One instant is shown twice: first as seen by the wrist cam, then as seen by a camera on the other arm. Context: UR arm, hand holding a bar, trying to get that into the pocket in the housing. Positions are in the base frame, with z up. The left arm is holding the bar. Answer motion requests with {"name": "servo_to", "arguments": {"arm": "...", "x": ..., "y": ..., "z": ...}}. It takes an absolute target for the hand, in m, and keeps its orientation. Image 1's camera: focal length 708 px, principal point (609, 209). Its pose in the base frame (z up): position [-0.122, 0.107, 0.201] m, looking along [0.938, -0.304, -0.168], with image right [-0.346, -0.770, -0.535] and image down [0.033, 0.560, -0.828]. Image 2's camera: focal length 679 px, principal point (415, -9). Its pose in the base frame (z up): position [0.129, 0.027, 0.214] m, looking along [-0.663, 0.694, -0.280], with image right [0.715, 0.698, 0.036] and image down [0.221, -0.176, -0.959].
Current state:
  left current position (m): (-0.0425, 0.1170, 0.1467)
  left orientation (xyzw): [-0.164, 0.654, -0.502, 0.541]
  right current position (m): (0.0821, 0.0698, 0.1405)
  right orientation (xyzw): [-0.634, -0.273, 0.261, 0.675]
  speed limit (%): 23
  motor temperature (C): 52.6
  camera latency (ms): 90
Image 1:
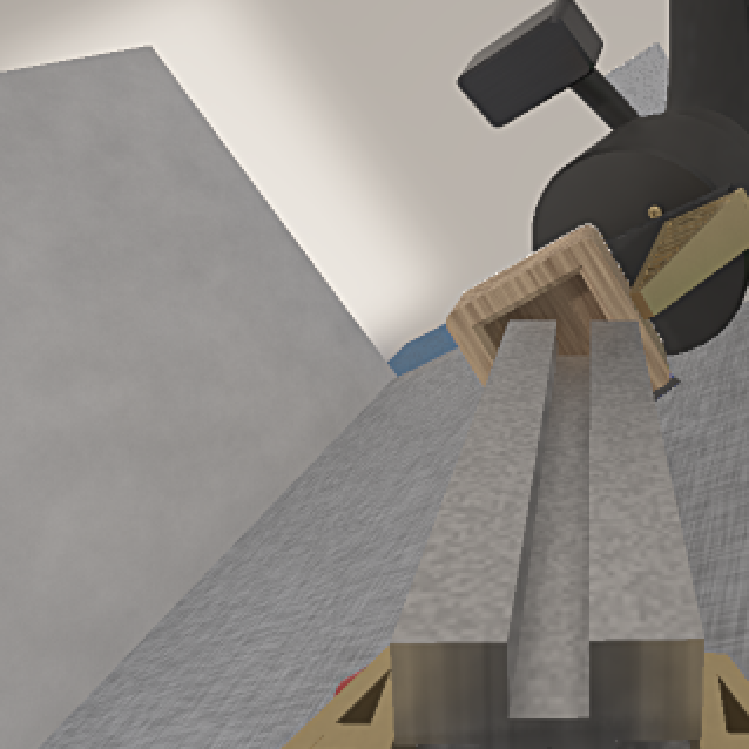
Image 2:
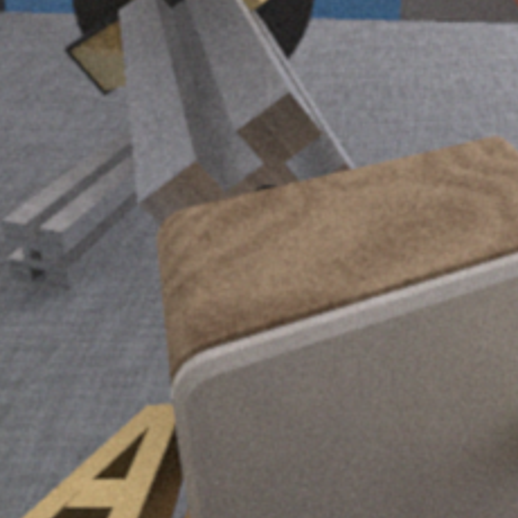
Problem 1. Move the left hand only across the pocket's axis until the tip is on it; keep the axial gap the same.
{"name": "servo_to", "arguments": {"arm": "left", "x": -0.0400, "y": 0.1229, "z": 0.1467}}
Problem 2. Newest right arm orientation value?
[-0.634, -0.273, 0.261, 0.675]
